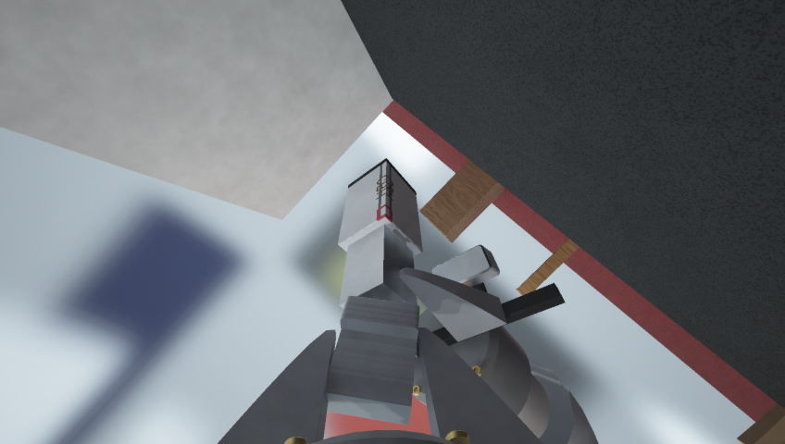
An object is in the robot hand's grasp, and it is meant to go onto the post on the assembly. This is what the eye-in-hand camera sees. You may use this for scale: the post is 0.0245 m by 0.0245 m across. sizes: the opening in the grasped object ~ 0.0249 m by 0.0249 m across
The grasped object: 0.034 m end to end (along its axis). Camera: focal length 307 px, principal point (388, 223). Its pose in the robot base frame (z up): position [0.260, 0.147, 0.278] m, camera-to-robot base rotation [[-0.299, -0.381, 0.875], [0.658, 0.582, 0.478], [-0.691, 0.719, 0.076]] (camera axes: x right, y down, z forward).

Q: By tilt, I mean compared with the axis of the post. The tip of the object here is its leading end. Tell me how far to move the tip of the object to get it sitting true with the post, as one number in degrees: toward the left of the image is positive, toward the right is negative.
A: 8°
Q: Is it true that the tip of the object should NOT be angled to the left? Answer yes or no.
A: no
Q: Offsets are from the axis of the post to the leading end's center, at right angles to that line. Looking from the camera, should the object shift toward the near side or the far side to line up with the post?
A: Far side
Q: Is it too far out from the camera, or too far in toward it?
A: Too far in toward the camera, 2 mm.
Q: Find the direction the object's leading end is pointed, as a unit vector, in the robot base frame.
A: [0.88, 0.12, -0.47]
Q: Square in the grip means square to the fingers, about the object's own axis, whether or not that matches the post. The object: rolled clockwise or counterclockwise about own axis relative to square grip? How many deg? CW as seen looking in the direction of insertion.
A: 0°
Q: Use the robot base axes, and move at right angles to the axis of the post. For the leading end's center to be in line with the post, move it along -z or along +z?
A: +z
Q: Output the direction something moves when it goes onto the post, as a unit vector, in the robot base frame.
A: [0.92, 0.00, -0.40]
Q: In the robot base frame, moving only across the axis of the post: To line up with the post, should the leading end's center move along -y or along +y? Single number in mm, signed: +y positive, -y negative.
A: 0
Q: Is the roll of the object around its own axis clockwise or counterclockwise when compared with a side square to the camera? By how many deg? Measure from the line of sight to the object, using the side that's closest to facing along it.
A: Counterclockwise, 6°
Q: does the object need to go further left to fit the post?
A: yes
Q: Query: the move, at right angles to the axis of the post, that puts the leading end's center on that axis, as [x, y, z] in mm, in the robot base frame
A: [1.0, 0.0, 2.3]
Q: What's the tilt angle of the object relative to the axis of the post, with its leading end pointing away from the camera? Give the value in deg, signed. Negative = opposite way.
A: 2
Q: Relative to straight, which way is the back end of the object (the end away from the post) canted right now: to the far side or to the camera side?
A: Camera side
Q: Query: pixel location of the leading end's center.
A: (382, 321)
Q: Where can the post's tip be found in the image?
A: (378, 308)
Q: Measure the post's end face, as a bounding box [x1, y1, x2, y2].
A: [338, 282, 417, 330]
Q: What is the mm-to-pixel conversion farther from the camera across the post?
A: 1.4
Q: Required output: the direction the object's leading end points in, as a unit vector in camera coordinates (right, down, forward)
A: [0.14, -0.60, 0.79]
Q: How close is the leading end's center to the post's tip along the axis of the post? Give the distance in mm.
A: 8 mm
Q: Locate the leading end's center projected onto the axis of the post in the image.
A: (378, 323)
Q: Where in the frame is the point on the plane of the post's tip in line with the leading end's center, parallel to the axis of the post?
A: (383, 306)
